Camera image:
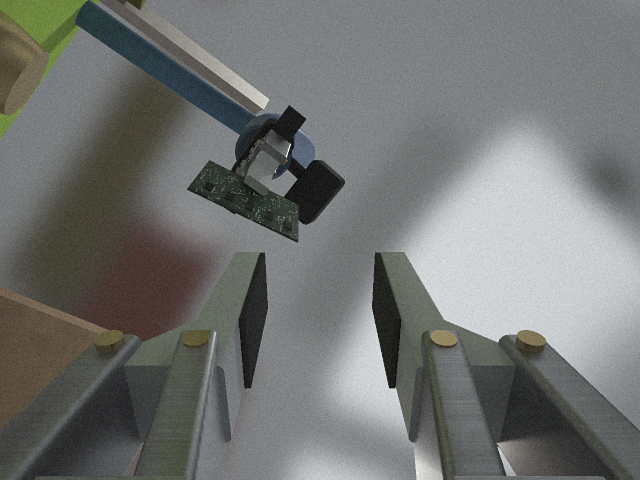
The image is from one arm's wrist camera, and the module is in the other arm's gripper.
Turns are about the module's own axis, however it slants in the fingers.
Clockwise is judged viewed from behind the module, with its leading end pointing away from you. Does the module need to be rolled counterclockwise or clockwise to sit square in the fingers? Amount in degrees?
Counterclockwise, 9.2°
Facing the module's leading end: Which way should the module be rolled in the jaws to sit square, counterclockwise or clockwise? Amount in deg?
Clockwise, 9.2°
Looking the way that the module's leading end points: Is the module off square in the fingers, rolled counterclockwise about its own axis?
No
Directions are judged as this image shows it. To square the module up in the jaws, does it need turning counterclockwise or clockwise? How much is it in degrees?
Clockwise, 9.2°
